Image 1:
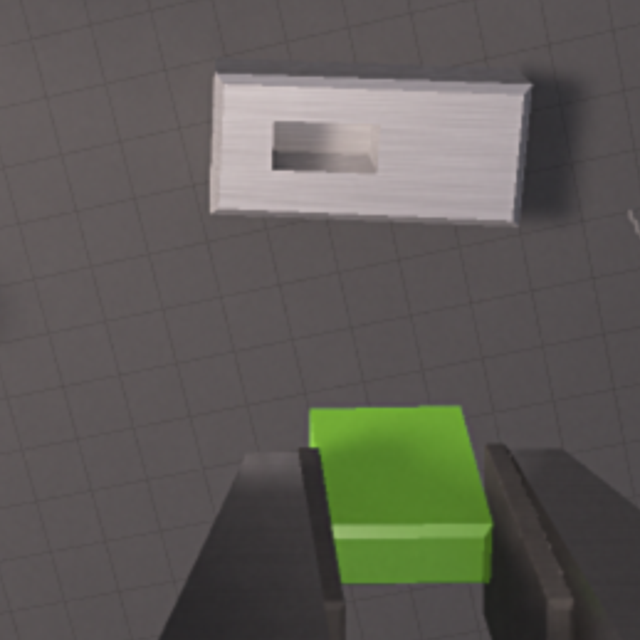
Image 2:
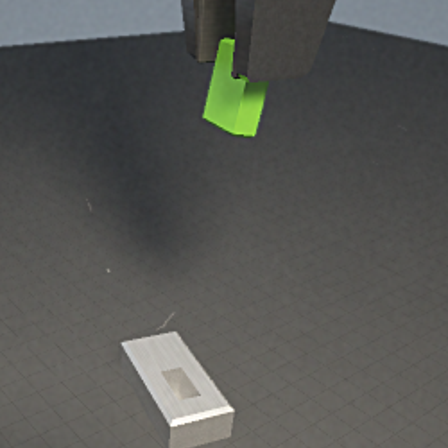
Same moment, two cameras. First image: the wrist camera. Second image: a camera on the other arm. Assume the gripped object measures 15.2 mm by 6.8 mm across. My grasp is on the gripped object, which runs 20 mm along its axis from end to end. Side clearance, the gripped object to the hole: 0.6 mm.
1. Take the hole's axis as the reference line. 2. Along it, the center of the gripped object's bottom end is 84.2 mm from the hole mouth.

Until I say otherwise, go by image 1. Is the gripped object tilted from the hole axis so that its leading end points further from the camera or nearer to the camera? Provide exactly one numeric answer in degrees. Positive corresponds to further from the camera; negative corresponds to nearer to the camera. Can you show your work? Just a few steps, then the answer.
If it were straight, the gripped object would be seen about 26° from end-on
It's seen about 36° from end-on
Its back end leans 36 - 26 = 10° further from the camera, so its leading end points nearer to the camera
Final answer: -10
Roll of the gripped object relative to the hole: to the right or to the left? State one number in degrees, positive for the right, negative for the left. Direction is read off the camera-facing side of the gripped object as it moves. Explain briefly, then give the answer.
Across its leading end, its midline runs from (318, 431) to (449, 429)
Matched to the hole, that would run from (318, 427) to (449, 433)
So it's rolled about 4° to the left
Final answer: -4
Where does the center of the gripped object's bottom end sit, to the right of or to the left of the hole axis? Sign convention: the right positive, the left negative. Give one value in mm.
-2.3
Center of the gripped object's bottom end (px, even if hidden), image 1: (383, 430)
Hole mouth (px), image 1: (325, 147)
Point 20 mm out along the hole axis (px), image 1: (335, 183)
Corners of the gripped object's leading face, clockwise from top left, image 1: (318, 411), (450, 408), (448, 449), (318, 452)
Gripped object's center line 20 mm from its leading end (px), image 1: (408, 557)
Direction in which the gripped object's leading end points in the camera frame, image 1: [0.07, -0.41, 0.91]
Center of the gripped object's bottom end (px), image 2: (227, 129)
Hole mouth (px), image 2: (180, 383)
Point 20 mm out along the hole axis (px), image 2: (183, 335)
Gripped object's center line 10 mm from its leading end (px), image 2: (237, 89)
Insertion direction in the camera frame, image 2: [-0.05, 0.79, 0.60]
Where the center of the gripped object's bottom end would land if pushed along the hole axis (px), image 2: (201, 377)
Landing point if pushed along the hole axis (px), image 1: (324, 198)
